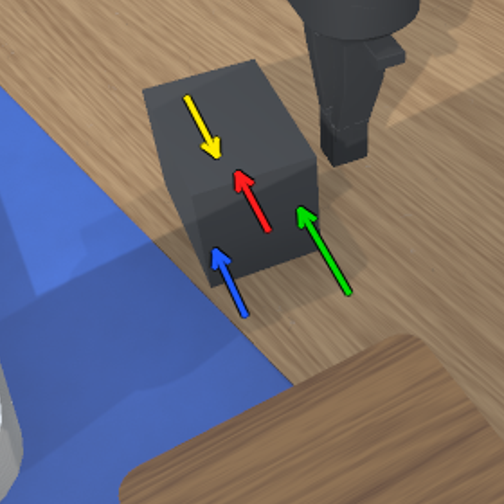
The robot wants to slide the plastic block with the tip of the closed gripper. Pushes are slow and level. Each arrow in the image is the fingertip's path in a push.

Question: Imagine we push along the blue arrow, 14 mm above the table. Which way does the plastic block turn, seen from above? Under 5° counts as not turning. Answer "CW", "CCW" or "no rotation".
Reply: CW
